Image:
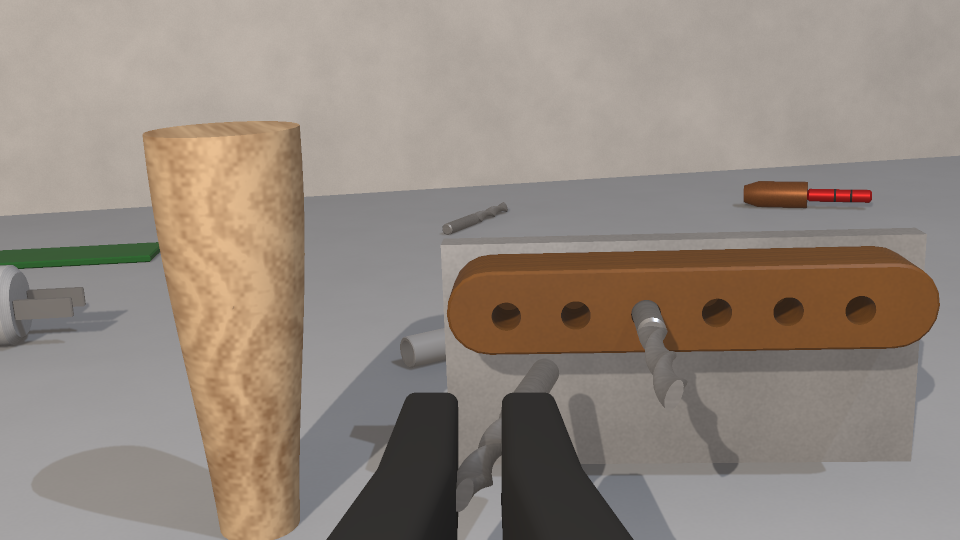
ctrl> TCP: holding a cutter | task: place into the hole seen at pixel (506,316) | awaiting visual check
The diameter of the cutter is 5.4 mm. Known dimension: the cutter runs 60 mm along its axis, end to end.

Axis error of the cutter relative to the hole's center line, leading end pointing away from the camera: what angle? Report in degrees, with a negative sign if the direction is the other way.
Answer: 2

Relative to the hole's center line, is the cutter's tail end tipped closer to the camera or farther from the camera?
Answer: Closer

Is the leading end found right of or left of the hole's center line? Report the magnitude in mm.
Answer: 8.4 mm right

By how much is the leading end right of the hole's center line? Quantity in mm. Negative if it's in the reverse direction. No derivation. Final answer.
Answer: 8.4

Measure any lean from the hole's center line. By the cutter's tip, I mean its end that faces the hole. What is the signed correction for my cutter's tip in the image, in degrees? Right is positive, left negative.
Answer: -11°

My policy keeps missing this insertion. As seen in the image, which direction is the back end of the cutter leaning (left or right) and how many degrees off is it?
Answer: Left, 11 degrees

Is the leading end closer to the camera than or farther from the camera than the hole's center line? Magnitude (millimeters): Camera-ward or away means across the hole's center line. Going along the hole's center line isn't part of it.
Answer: 7.6 mm farther
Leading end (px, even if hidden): (545, 371)
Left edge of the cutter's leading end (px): (534, 370)
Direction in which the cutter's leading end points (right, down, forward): [0.25, -0.19, 0.95]
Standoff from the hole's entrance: 9.6 mm
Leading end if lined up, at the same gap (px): (504, 331)
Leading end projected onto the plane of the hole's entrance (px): (545, 355)
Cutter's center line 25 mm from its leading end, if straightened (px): (546, 421)
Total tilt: 11 degrees
